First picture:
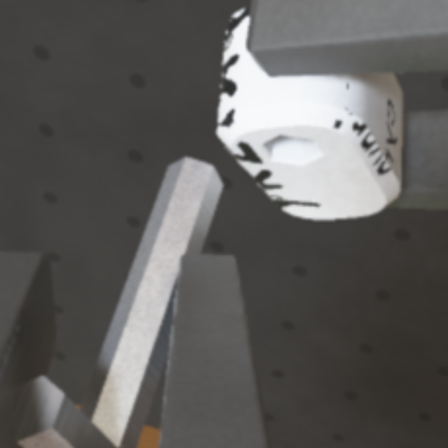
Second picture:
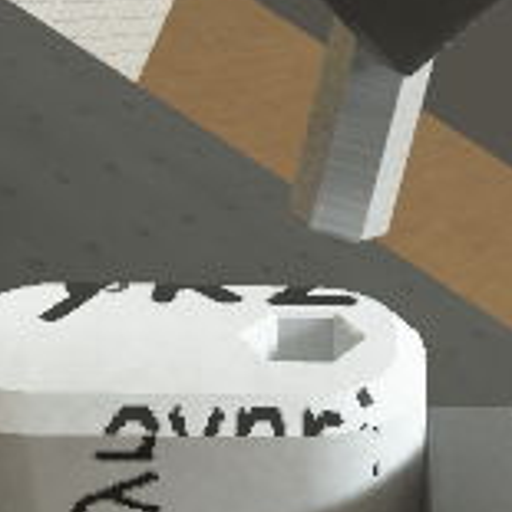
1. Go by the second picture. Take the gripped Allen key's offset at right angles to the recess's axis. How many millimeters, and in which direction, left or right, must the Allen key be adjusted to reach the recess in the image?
2.4 mm, left

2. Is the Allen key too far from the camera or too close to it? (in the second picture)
Too far from the camera, by 11.5 mm.

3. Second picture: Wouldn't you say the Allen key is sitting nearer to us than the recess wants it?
No

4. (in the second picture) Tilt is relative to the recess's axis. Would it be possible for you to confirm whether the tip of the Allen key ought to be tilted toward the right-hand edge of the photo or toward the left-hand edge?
It ought to be tilted toward the right-hand edge.

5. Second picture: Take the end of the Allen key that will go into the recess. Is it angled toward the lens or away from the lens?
Toward the lens

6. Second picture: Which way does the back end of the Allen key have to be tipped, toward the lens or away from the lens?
Toward the lens
